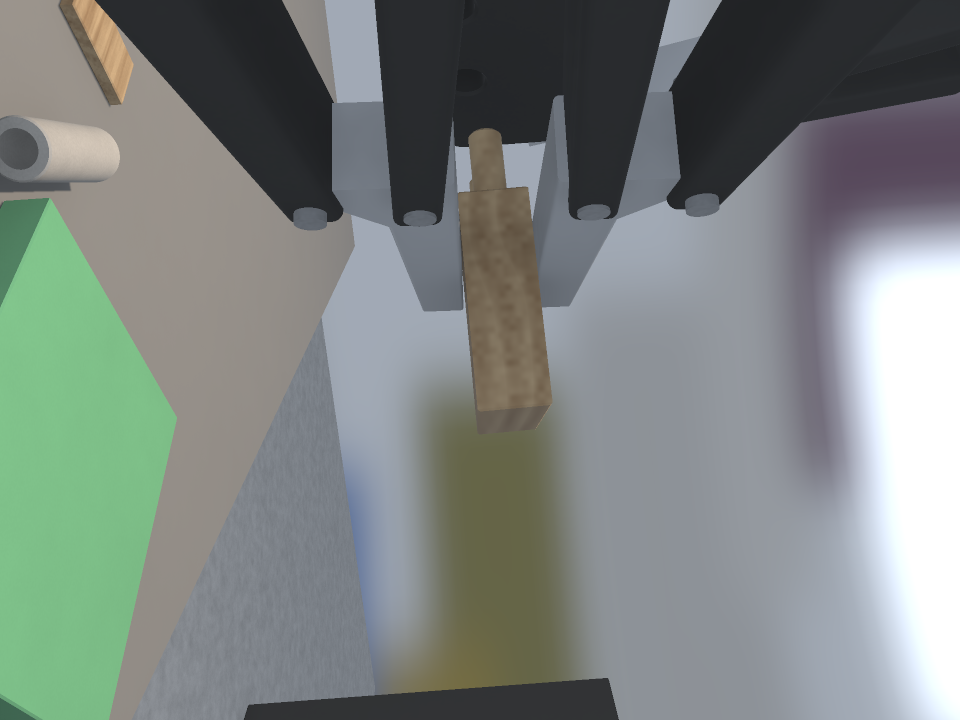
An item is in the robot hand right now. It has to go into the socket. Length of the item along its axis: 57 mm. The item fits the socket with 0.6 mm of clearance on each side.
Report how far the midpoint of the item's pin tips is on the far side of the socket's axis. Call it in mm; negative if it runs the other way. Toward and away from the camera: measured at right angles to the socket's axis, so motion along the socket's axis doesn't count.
20
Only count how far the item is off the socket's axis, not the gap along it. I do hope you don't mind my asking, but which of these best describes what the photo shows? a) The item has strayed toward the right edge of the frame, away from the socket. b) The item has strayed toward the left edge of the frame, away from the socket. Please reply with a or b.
a
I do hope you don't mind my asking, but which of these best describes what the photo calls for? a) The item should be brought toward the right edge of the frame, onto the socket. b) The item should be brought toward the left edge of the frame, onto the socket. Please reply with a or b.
b
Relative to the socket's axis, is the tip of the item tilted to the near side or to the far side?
Near side
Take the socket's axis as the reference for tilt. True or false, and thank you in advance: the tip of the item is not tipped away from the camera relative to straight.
True
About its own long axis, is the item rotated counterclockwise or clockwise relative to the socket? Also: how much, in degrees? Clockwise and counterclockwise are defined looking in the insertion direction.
Clockwise, 5 degrees
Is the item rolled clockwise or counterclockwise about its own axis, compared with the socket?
Clockwise
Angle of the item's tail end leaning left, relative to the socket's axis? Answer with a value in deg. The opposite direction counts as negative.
-4
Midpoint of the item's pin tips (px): (483, 158)
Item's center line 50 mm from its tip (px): (507, 388)
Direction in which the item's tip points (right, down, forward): [-0.09, -0.98, 0.20]
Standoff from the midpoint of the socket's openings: 12 mm
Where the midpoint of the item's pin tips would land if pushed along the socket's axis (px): (482, 110)
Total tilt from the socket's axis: 7 degrees
